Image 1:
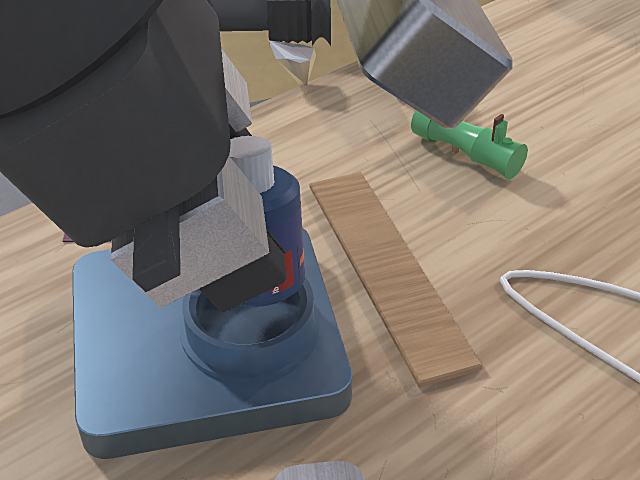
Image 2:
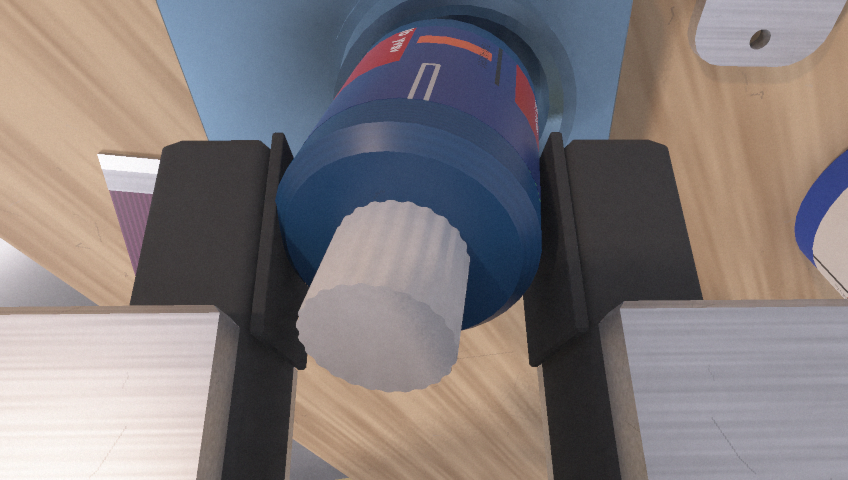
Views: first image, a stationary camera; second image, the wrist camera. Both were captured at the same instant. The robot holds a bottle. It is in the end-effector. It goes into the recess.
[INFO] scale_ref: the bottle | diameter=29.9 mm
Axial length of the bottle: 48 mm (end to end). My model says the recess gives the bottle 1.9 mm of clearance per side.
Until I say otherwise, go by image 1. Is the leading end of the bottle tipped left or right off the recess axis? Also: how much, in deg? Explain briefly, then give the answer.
Leading end at [258, 283]
30 mm back along its center line: [250, 200]
If it were straight, that would be at [252, 210]
The difference has a component of 1.1 px left
At about 3.35 px/mm, that's 1.1 / 3.35 = 0.3 mm
Its rear end leans asin(0.3 / 30) = 1° that way, so its leading end points right
Answer: 1° right

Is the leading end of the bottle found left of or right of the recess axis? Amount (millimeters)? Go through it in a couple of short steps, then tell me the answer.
Leading end at [258, 283], recess at [248, 300]
Gap along the axis ≈ 4.9 mm
Pushed straight in, it lands at [259, 294]
Its miss has a component of 11.8 px right
Scale that way ≈ 3.13 px/mm
Offset = 11.8 / 3.13 = 3.8 mm
Answer: 3.8 mm right

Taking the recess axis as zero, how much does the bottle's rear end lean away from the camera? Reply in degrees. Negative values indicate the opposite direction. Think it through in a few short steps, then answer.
If it were straight, the bottle would be seen about 46° from end-on
It's seen about 56° from end-on
Its rear end leans 56 - 46 = 10° away from the camera, so its leading end points towards the camera
Answer: 10

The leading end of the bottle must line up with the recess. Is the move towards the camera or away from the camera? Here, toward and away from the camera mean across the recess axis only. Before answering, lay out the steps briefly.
Image 1: leading end at [258, 283], recess at [248, 300]
Image 2: leading end at [442, 111], recess at [454, 119]
Let g be the gap along the axis, d the offset away from image 1's camera, and s the offset to the right in image 1
s ≈ 3.8 mm
In image 1 it looks 5.2 mm out along the axis: 0.7 g + 0.71 d - 0.01 s = 5.2
In image 2 it looks -1.7 mm across the axis (right is positive): -0.98 d + 0.2 s = -1.7
Solving: g = 4.9 mm, d = 2.5 mm
Answer: towards
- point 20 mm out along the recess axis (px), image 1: [243, 254]
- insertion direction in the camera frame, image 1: [0.01, 0.75, 0.66]
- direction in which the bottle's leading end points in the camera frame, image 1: [0.04, 0.85, 0.52]
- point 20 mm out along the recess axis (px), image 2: [464, 182]
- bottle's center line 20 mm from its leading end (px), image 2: [423, 177]
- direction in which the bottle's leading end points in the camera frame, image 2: [0.15, -0.63, 0.76]
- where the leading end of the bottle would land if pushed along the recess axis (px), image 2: [441, 99]

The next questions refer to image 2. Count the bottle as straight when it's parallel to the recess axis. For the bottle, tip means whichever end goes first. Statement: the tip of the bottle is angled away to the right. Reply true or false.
true
